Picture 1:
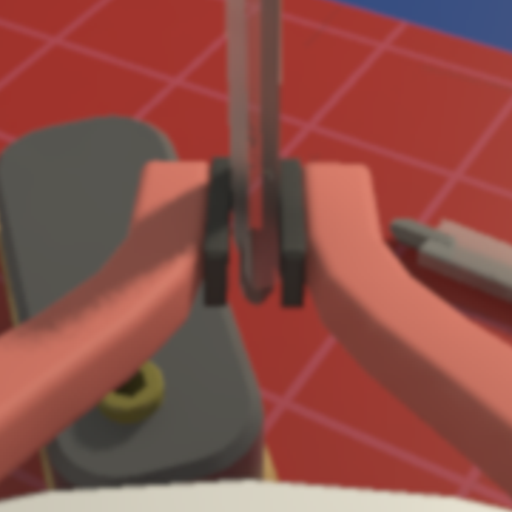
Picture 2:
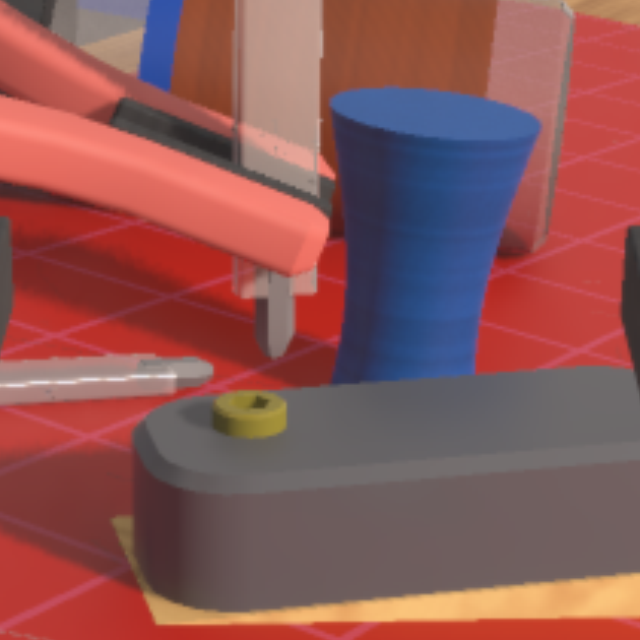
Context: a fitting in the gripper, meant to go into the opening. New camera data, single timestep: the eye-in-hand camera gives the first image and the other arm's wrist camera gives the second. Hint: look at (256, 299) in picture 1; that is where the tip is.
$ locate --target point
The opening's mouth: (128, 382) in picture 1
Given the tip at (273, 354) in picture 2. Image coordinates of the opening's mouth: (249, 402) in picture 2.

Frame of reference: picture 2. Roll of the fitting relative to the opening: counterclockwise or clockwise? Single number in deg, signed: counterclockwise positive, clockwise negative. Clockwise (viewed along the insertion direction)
0
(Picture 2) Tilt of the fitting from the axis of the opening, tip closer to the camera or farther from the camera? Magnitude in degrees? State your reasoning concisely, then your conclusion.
Tip at (273, 354)
30 mm back along its center line: (277, 53)
If it were straight, that would be at (276, 53)
The difference has a component of 0.5 px closer to the camera
At about 2.42 px/mm, that's 0.5 / 2.42 = 0.2 mm
Its tail end leans asin(0.2 / 30) = 0° that way
Answer: 0°
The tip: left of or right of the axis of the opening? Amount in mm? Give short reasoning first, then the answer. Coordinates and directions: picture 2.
Tip at (273, 354), opening at (249, 402)
Gap along the axis ≈ 10.8 mm
Pushed straight in, it lands at (272, 456)
Its miss has a component of 23.7 px right
Scale that way ≈ 9.83 px/mm
Offset = 23.7 / 9.83 = 2.4 mm
Answer: 2.4 mm right
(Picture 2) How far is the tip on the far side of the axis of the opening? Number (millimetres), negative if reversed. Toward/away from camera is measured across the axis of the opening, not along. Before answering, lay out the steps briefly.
Picture 2: tip at (273, 354), opening at (249, 402)
Picture 1: tip at (256, 299), opening at (128, 382)
Let g be the gap along the axis, d the offset away from picture 2's camera, and s the offset to the right in picture 2
s ≈ 2.4 mm
In picture 2 it looks 4.6 mm out along the axis: 0.93 g + 0.36 d = 4.6
In picture 1 it looks 15.2 mm across the axis (right is positive): -0.99 d + 0.13 s = 15.2
Solving: g = 10.8 mm, d = -15.0 mm
Answer: -15.0
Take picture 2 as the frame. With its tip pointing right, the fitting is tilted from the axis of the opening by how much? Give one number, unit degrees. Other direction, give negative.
0
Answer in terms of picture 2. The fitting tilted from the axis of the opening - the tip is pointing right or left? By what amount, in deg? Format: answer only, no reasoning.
0°
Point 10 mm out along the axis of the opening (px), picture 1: (120, 327)
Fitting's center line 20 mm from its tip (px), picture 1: (255, 169)
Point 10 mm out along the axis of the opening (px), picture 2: (250, 311)
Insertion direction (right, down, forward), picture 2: [-0.02, 0.95, 0.32]
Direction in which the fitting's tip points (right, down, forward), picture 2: [-0.02, 0.95, 0.33]
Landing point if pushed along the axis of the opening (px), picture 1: (258, 359)
